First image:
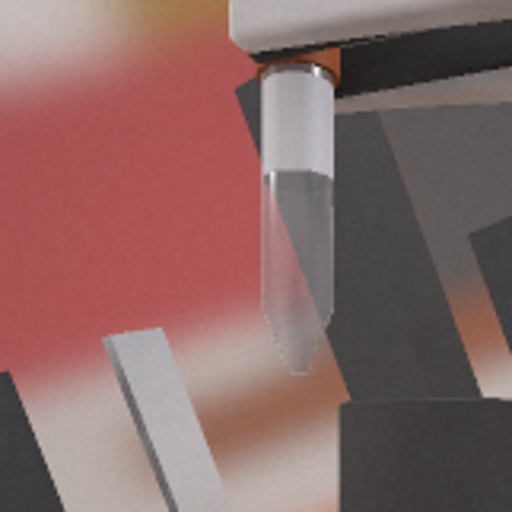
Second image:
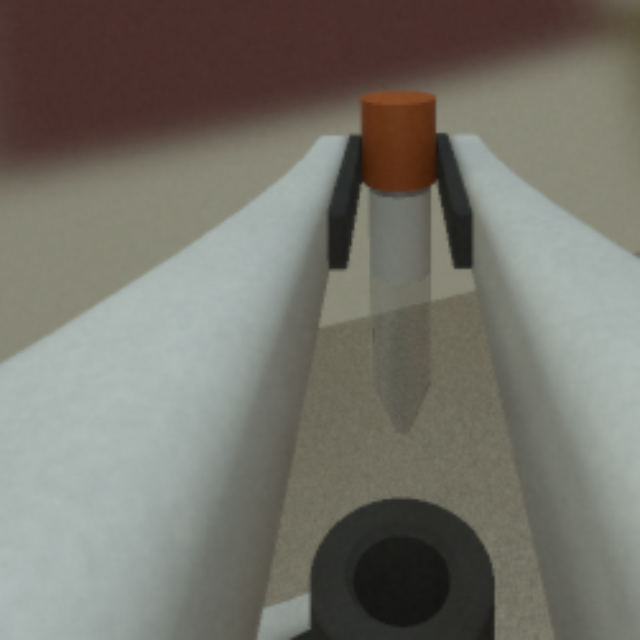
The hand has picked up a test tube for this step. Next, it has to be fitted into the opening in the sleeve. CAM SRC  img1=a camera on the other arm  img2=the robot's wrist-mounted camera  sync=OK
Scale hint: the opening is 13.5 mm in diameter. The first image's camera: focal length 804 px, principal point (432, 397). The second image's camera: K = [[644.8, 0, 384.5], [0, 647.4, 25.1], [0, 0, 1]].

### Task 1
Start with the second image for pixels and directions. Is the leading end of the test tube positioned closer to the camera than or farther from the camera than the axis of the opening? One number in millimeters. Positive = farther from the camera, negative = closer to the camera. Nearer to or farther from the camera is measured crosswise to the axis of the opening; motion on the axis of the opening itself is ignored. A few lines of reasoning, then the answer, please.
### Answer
The second image: tip at (402, 428), opening at (401, 569)
The first image: tip at (297, 372), opening at (434, 402)
Let g be the gap along the axis, d the offset away from the second image's camera, and s the offset to the right in the second image
s ≈ 0.4 mm
In the second image it looks 18.5 mm out along the axis: 0.71 g + 0.7 d = 18.5
In the first image it looks 4.5 mm out along the axis: 1.0 g - 0.02 d - 0.05 s = 4.5
Solving: g = 4.9 mm, d = 21.4 mm
Answer: 21.4
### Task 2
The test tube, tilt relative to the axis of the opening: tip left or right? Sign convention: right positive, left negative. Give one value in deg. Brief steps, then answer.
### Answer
Tip at (402, 428)
50 mm back along its center line: (398, 141)
If it were straight, that would be at (398, 141)
The difference has a component of 0.0 px right
At about 6.04 px/mm, that's 0.0 / 6.04 = 0.0 mm
Its back end leans asin(0.0 / 50) = 0° that way
Answer: 0
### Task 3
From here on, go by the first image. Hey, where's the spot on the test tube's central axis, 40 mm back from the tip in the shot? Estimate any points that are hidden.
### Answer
(298, 102)
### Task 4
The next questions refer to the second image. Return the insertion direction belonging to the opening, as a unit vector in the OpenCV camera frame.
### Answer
[0.01, 1.00, 0.08]
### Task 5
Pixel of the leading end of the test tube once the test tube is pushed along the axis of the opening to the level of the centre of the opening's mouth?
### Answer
(402, 456)
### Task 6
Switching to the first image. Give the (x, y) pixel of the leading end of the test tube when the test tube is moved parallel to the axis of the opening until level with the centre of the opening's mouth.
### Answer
(297, 407)
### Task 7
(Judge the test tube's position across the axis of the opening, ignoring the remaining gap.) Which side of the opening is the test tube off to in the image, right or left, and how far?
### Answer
Left, 19.0 mm
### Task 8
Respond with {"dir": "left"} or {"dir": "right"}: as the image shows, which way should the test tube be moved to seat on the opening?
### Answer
{"dir": "right"}
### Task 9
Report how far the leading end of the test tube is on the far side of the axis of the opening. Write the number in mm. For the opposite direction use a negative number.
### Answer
9.7
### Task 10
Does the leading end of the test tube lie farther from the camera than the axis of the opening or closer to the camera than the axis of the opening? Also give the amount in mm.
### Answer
Farther, 9.7 mm
